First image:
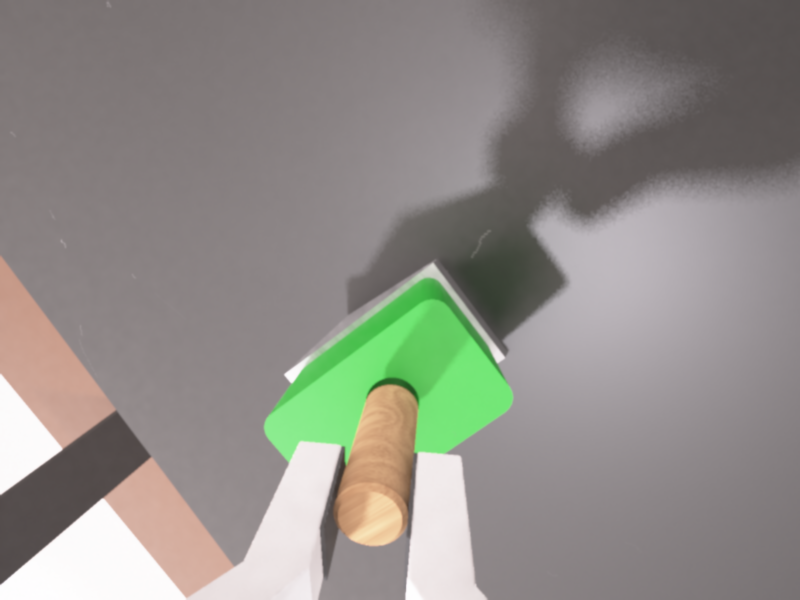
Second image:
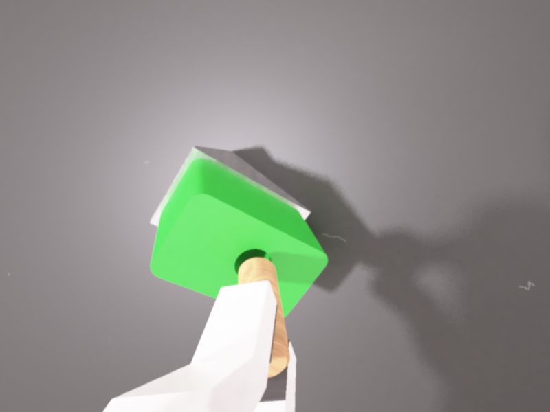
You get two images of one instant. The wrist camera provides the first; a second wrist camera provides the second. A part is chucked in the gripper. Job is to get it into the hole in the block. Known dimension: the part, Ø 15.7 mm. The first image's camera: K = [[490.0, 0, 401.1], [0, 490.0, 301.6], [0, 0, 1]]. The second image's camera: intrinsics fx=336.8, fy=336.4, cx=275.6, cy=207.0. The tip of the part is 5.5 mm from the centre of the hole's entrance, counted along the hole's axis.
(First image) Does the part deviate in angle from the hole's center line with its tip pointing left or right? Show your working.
Tip at [391, 407]
30 mm back along its center line: [379, 470]
If it were straight, that would be at [385, 458]
The difference has a component of 4.6 px left
At about 4.24 px/mm, that's 4.6 / 4.24 = 1.1 mm
Its back end leans asin(1.1 / 30) = 2° that way, so its tip points right
Answer: Right
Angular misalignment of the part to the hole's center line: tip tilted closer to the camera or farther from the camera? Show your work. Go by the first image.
If it were straight, the part would be seen about 23° from end-on
It's seen about 30° from end-on
Its back end leans 30 - 23 = 7° farther from the camera, so its tip points closer to the camera
Answer: Closer
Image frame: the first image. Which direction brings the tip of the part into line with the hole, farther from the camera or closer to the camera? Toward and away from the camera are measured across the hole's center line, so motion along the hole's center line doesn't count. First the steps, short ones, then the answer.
The first image: tip at [391, 407], hole at [392, 403]
The second image: tip at [257, 271], hole at [253, 264]
Let g be the gap along the axis, d the offset away from the first image's camera, and s the offset to the right in the first image
s ≈ 0.0 mm
In the first image it looks 1.3 mm out along the axis: 0.39 g + 0.92 d = 1.3
In the second image it looks 3.2 mm out along the axis: 0.59 g + 0.01 d + 0.81 s = 3.2
Solving: g = 5.4 mm, d = -0.9 mm
Answer: Farther
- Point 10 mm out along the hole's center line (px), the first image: [390, 416]
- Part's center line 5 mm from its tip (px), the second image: [257, 278]
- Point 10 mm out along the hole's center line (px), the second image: [256, 278]
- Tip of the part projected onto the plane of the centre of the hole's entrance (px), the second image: [255, 264]
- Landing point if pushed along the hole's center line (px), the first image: [392, 400]
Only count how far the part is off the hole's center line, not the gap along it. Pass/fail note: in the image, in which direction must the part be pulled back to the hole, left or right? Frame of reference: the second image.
Left
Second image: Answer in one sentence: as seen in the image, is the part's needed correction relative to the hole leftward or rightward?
Its needed correction is leftward.
